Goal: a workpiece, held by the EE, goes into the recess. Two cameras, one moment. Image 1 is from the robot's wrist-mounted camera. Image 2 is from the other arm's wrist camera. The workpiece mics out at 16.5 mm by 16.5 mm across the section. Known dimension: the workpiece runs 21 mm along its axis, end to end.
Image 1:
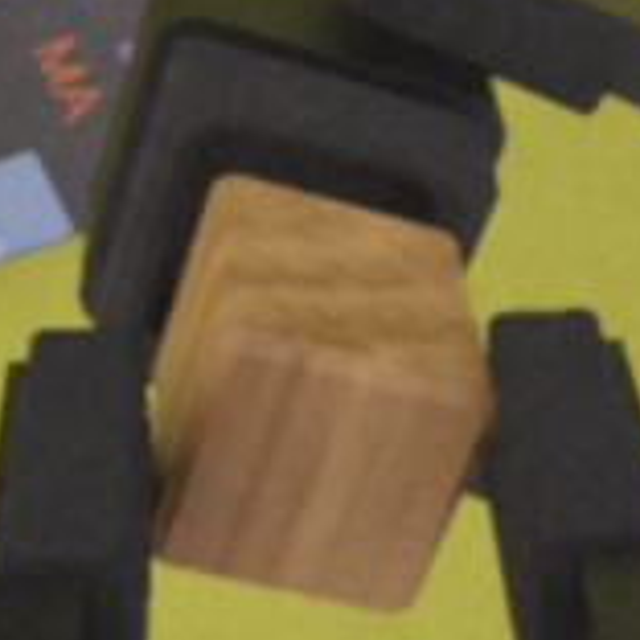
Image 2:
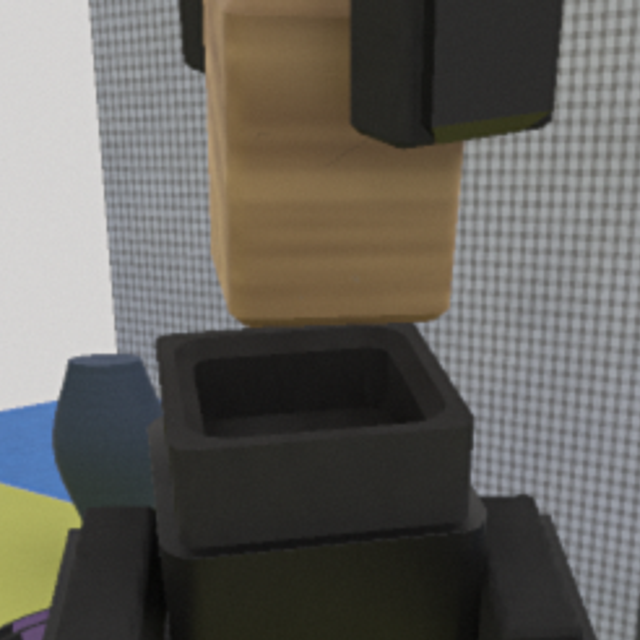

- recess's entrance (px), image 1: (290, 276)
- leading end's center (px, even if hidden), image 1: (302, 306)
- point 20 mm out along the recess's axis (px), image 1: (300, 442)
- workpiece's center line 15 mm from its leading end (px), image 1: (314, 429)
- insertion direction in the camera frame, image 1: [-0.05, -0.59, 0.80]
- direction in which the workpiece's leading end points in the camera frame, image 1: [-0.06, -0.56, 0.83]
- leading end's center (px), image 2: (324, 291)
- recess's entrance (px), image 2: (303, 376)
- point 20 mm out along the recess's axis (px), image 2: (296, 114)
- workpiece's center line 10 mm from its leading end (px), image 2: (328, 157)
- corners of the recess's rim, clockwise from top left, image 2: (189, 344), (385, 330), (433, 412), (206, 431)
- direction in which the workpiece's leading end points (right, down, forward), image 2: [-0.04, 0.82, 0.57]
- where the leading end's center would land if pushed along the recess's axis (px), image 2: (326, 374)
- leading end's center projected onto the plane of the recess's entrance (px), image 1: (299, 254)
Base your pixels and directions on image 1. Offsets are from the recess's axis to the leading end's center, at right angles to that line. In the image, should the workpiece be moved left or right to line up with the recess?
Left
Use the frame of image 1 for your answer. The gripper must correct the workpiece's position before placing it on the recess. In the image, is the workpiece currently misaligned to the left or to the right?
To the right
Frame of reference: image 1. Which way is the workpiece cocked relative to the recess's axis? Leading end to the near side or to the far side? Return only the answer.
far side
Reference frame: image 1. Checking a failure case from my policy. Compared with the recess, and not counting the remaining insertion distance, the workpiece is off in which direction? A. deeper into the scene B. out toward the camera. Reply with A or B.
B
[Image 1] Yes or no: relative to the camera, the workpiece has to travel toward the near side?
No
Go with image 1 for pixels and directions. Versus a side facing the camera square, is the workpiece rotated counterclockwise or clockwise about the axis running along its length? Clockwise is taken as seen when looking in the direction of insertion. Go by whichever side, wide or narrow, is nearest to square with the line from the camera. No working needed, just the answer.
clockwise
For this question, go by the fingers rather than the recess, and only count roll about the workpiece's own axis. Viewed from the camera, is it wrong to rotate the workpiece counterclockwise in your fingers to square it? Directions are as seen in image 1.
No
